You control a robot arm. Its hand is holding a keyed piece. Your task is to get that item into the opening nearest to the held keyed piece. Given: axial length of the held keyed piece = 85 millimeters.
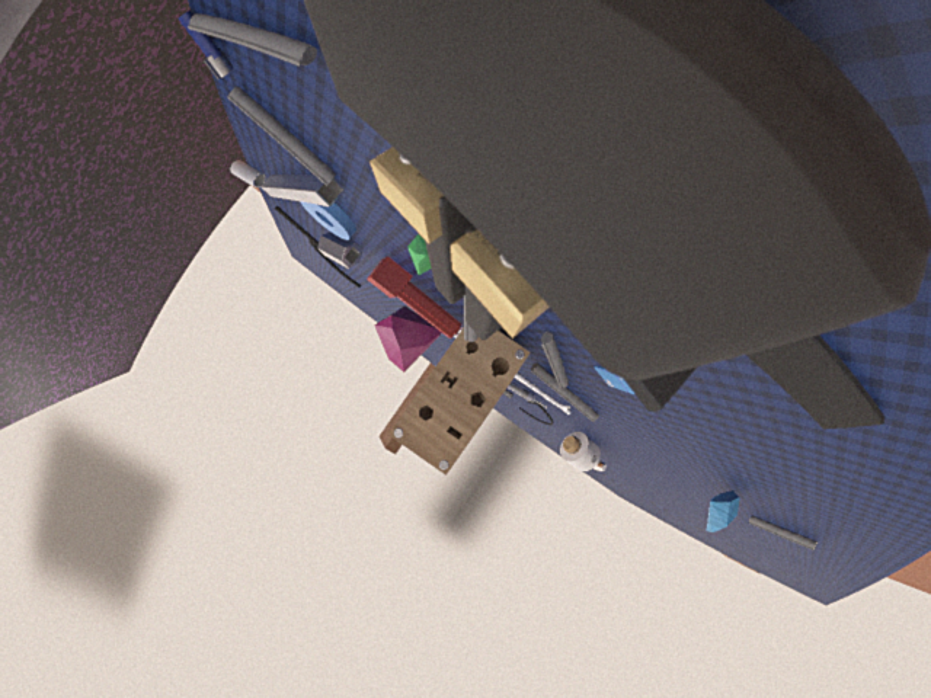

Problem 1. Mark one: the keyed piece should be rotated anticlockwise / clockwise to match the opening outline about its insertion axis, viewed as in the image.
anticlockwise
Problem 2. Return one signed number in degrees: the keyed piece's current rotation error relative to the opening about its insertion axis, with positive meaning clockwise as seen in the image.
18.6
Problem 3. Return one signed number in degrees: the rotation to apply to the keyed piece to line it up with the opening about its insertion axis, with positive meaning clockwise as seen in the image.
-18.6
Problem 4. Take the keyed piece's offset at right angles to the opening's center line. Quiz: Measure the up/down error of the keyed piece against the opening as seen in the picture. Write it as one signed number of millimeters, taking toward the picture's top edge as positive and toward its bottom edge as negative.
+1.9 mm
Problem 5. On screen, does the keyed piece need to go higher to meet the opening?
No
